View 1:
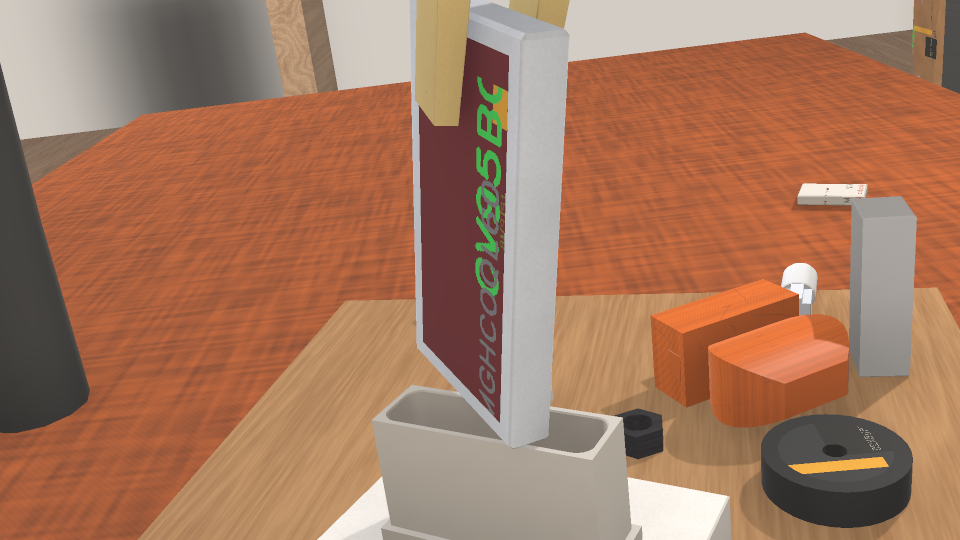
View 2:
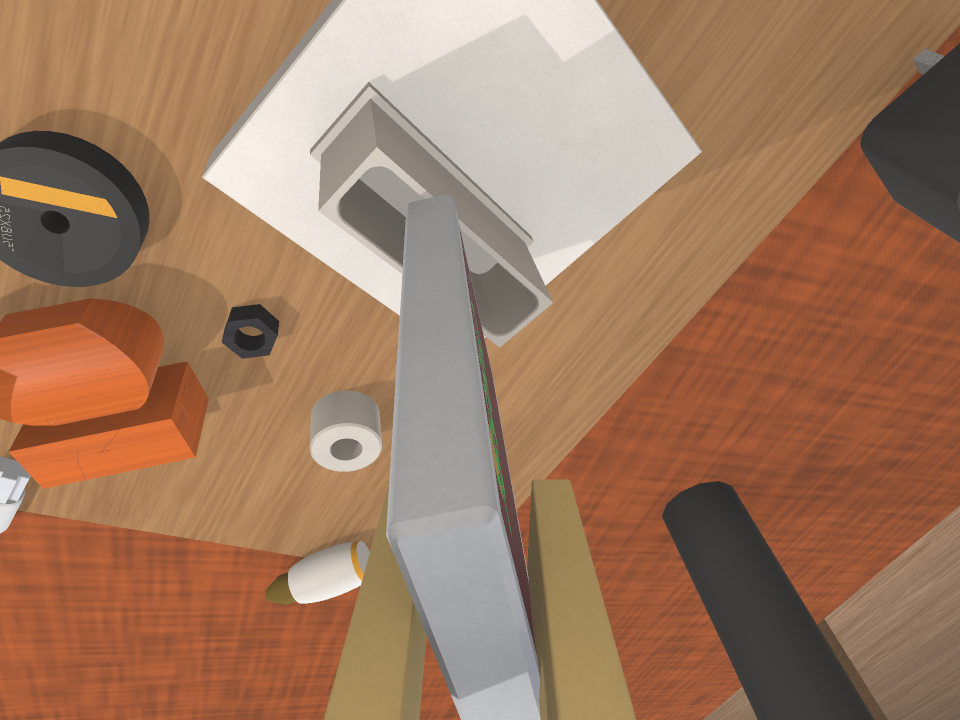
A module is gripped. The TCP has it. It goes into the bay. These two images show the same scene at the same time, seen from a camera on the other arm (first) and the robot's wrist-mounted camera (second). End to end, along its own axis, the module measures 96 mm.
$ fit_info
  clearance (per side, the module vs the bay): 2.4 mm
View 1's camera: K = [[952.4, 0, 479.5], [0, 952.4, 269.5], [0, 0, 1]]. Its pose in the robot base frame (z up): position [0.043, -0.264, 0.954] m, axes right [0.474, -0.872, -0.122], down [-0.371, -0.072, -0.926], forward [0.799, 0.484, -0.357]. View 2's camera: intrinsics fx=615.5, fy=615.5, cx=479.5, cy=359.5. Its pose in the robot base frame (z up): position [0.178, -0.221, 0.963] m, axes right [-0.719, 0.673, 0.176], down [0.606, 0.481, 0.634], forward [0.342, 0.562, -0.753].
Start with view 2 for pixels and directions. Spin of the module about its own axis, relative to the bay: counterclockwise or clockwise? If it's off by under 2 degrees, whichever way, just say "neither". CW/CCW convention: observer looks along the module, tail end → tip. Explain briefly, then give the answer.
Across its tip, its midline runs from (436, 302) to (470, 295)
Matched to the bay, that would run from (441, 310) to (466, 287)
So it's rolled about 33° clockwise
=> Clockwise

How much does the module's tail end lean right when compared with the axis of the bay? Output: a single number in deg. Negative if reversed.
-4

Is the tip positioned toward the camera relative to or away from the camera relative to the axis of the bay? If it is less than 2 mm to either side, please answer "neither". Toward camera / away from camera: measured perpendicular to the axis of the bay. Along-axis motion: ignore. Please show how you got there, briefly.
View 2: tip at (453, 299), bay at (446, 261)
View 1: tip at (477, 390), bay at (493, 418)
Let g be the gap along the axis, d the offset away from view 2's camera, and s the offset to the right in view 2
s ≈ -0.8 mm
In view 2 it looks 9.4 mm out along the axis: 0.52 g + 0.85 d = 9.4
In view 1 it looks 7.5 mm out along the axis: 0.87 g + 0.45 d - 0.22 s = 7.5
Solving: g = 3.9 mm, d = 8.6 mm
=> Away

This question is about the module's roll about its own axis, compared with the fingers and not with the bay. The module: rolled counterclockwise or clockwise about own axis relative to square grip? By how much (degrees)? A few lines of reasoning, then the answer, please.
Across its tip, its midline runs from (436, 302) to (470, 295)
Square in the fingers, that would run from (435, 299) to (471, 298)
So it's rolled about 11° counterclockwise
=> Counterclockwise, 11 degrees

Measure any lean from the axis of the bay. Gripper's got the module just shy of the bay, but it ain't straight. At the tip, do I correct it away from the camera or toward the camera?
Toward
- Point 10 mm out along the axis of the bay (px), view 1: (488, 383)
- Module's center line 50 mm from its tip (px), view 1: (479, 209)
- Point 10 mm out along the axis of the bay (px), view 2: (452, 283)
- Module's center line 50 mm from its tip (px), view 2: (465, 426)
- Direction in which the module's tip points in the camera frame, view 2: [-0.08, -0.53, 0.84]
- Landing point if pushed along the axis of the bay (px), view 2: (451, 290)
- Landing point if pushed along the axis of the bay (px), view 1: (479, 405)

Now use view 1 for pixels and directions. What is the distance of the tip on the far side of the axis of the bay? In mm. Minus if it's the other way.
7.9

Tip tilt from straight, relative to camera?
6° away from the camera.

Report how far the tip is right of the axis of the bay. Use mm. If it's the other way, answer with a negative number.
-2.9
